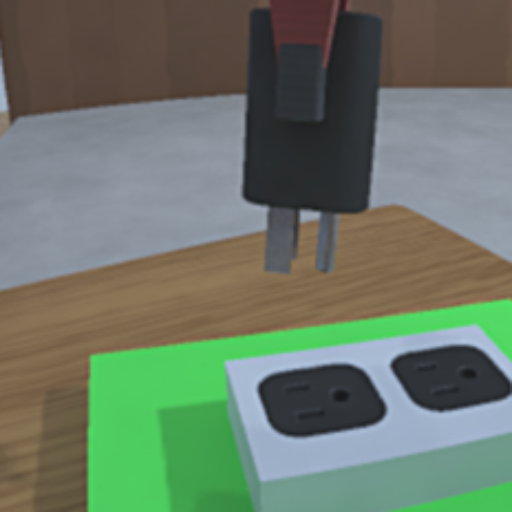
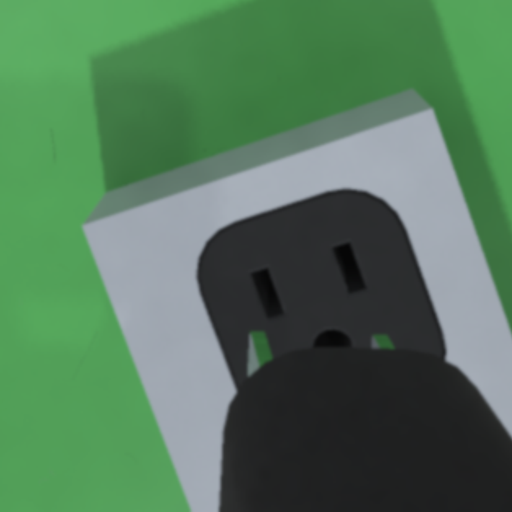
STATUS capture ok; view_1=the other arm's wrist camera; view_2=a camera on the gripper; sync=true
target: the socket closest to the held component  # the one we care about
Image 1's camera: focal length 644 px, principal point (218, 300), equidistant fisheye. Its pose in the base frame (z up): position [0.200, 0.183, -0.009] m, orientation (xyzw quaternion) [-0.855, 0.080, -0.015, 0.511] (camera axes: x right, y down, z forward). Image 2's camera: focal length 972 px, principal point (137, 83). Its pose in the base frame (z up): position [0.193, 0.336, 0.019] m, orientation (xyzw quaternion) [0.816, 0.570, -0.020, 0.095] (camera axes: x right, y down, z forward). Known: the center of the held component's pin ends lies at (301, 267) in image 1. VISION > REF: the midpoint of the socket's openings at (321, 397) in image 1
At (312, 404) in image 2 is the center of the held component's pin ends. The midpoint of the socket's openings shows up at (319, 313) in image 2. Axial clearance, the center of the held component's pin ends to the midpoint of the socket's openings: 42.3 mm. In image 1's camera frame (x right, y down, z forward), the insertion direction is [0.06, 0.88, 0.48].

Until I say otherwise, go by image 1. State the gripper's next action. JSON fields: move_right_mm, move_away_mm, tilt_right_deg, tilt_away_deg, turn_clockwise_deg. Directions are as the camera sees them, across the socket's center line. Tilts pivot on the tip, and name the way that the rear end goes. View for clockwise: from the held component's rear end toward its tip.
{"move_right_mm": 6.0, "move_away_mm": 2.3, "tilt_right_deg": -4, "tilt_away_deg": -8, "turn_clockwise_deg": -23}
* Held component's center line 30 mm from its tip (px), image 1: (310, 147)
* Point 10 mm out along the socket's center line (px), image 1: (322, 369)
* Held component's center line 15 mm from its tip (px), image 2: (343, 491)
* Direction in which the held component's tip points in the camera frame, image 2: [-0.01, -0.20, 0.98]
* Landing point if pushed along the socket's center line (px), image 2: (302, 274)
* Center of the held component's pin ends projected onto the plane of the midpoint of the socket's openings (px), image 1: (299, 401)
